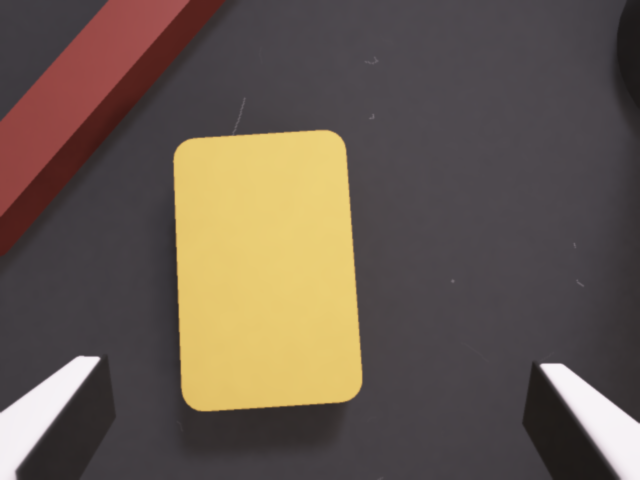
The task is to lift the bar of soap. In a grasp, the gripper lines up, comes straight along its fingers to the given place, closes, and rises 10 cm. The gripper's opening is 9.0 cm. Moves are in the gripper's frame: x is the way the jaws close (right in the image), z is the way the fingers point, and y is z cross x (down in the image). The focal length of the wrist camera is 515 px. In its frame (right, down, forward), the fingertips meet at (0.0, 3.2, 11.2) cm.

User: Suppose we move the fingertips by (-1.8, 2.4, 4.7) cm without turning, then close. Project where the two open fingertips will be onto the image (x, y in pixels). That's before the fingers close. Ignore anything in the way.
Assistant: (123, 362) and (405, 366)

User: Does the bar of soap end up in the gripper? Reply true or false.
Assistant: false
